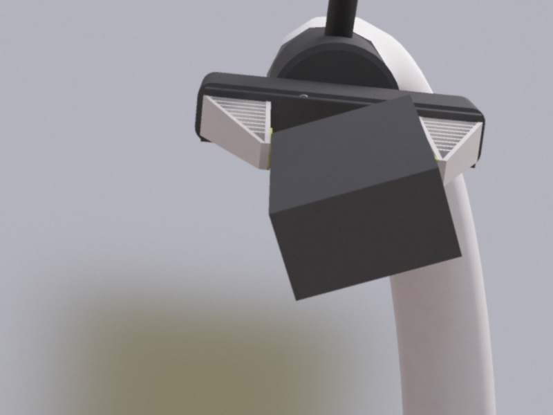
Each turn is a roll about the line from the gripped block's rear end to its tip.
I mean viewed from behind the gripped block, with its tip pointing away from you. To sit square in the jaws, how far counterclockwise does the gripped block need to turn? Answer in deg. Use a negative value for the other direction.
22
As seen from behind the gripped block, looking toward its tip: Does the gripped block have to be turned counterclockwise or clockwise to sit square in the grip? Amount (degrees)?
22 deg counterclockwise
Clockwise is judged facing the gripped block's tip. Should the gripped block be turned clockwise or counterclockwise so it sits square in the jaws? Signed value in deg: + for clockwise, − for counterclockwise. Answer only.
22
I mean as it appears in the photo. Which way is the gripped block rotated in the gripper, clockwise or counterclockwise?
Counterclockwise
